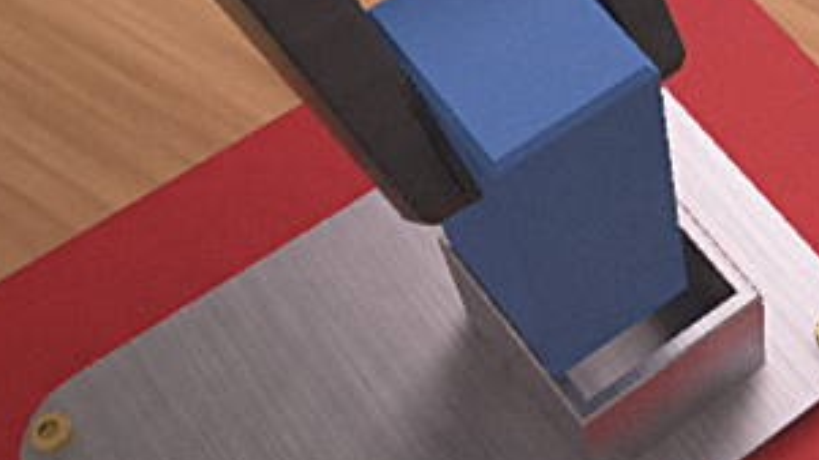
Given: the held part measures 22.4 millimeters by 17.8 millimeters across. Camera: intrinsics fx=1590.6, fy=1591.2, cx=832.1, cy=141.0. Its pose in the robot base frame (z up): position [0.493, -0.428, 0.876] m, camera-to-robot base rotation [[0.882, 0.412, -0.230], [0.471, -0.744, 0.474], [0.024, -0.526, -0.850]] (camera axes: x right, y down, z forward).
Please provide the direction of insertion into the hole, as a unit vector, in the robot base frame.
[0.00, 0.00, -1.00]
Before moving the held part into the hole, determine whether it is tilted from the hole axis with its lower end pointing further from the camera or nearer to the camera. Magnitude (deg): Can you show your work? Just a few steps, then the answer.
Lower end at (566, 265)
30 mm back along its center line: (530, 126)
If it were straight, that would be at (530, 125)
The difference has a component of 0.7 px nearer to the camera
At about 8.49 px/mm, that's 0.7 / 8.49 = 0.1 mm
Its top leans asin(0.1 / 30) = 0° that way
Answer: 0 deg
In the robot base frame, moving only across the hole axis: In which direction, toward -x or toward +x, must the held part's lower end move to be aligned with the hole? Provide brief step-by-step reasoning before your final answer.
Move to the right ≈ 3.5 mm, along [0.71, 0.70, 0.00]
Move further from the camera ≈ -0.9 mm, along [-0.70, 0.71, 0.00]
x: 3.5 × 0.71 + -0.9 × -0.7 = 3.1 mm
Answer: +x
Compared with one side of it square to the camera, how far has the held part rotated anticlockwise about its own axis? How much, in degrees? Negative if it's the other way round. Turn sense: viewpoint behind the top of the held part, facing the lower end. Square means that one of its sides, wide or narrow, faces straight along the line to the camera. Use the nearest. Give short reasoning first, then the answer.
Across its lower end, its midline runs from (507, 305) to (624, 227)
Square to the camera, that would run from (497, 284) to (635, 247)
So it's rolled about 22° anticlockwise
Answer: 22
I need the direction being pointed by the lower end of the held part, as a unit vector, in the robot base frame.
[0.00, 0.00, -1.00]
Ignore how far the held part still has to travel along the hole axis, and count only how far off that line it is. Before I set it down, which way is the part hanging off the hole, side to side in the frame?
Left
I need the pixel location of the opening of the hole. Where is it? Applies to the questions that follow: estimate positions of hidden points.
(598, 265)
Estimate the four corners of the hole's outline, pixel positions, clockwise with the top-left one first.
(460, 239), (609, 143), (739, 292), (587, 400)
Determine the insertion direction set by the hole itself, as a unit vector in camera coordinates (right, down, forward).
[-0.02, 0.53, 0.85]
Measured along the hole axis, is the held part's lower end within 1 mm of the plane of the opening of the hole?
yes
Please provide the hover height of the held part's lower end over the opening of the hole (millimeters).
0.2
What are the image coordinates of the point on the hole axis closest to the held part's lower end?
(598, 265)
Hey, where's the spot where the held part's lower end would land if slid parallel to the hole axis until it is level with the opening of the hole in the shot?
(567, 266)
